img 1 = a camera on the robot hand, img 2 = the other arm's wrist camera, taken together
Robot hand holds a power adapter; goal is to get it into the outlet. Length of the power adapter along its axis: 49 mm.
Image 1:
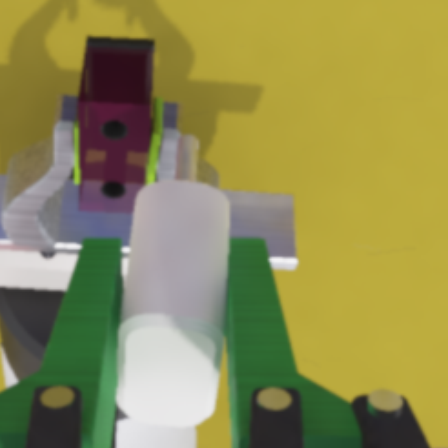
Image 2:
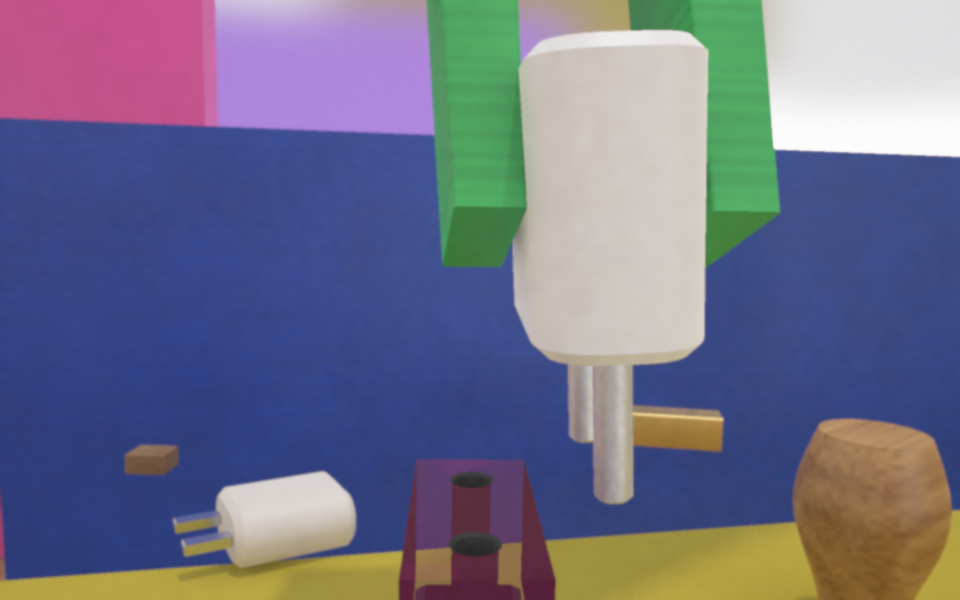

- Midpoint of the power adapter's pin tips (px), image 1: [185, 170]
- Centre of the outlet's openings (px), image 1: [113, 161]
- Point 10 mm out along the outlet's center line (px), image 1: [110, 194]
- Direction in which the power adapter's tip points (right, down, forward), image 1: [0.09, -0.66, 0.74]
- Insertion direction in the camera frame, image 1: [0.03, -0.64, 0.77]
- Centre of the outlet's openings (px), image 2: [473, 508]
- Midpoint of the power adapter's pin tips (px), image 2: [597, 464]
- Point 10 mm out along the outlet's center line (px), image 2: [474, 429]
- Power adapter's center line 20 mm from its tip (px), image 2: [596, 309]
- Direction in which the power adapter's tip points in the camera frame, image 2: [0.04, 0.98, 0.17]
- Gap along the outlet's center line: 4.6 mm
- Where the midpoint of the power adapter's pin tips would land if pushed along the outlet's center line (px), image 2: [596, 499]
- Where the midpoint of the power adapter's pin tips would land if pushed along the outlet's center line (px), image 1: [185, 155]
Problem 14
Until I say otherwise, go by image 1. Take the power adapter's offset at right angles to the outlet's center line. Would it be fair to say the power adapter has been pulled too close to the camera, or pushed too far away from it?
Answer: pulled
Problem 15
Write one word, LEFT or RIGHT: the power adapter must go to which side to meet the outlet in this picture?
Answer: LEFT
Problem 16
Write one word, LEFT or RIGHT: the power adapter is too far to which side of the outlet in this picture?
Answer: RIGHT
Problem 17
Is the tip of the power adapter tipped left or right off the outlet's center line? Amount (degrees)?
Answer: 3 degrees right
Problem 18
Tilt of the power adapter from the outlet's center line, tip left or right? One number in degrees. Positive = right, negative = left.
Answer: +3
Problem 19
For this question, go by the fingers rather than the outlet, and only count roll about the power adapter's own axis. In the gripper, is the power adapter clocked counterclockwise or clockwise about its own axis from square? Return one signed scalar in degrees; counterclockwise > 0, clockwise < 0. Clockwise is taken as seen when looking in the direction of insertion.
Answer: -4
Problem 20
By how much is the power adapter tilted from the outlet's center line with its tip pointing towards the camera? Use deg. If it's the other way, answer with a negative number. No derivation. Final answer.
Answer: +2
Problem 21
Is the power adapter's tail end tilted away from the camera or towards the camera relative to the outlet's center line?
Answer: Away
